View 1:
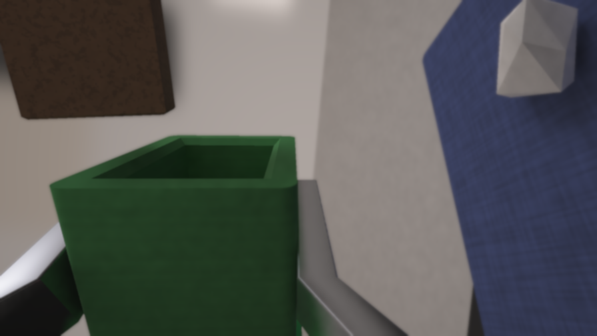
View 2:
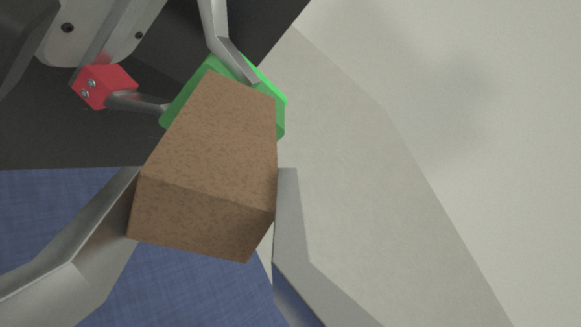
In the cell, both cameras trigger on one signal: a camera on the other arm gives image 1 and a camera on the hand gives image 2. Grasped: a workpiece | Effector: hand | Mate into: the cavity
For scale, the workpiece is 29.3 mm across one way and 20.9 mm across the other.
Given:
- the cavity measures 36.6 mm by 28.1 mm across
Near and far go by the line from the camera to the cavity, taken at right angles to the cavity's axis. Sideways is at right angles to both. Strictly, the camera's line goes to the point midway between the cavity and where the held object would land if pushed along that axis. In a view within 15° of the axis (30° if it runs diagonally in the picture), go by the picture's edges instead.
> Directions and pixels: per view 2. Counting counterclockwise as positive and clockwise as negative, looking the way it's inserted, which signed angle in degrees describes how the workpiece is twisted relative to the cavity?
19°
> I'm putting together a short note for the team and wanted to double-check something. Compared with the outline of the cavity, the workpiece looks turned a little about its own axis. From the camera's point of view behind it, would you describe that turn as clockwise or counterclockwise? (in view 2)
Counterclockwise
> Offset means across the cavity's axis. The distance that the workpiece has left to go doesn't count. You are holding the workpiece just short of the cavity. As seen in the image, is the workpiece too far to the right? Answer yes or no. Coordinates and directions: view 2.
Yes
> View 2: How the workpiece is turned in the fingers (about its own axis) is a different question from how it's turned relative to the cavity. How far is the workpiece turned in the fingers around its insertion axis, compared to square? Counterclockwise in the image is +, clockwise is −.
-26°
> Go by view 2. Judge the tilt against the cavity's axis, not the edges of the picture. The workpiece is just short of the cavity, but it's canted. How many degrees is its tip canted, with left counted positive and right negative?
+2°
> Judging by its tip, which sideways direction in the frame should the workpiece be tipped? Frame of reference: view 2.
Right
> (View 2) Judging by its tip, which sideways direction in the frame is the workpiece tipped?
Left
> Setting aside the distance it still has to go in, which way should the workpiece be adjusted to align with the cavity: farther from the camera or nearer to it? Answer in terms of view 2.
Farther
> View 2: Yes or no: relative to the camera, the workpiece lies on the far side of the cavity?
No
